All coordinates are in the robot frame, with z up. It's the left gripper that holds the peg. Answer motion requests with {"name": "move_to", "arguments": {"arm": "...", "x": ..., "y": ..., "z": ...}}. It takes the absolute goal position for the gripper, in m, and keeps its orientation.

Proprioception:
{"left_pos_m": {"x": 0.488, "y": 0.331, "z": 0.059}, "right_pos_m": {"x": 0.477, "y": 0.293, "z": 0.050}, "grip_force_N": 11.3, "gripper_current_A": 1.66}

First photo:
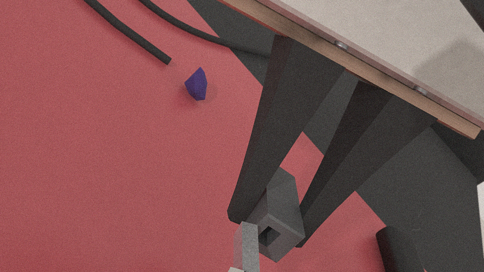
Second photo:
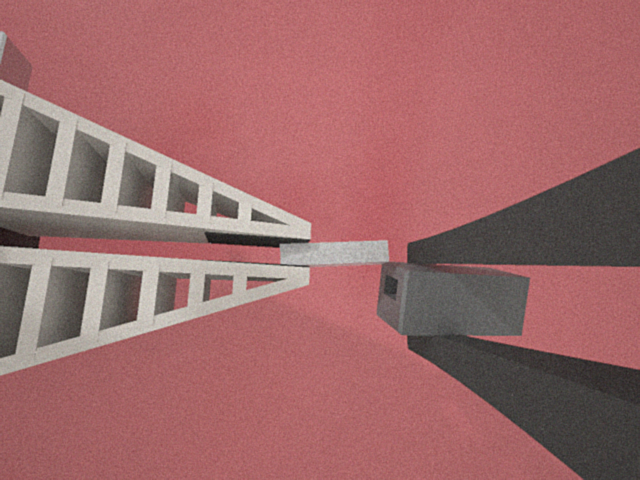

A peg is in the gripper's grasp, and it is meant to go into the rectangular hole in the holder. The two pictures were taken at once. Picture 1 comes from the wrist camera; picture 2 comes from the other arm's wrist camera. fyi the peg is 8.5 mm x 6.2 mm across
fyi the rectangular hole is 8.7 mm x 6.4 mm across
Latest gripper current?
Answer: 1.66 A

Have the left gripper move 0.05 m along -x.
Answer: {"name": "move_to", "arguments": {"arm": "left", "x": 0.438, "y": 0.331, "z": 0.059}}
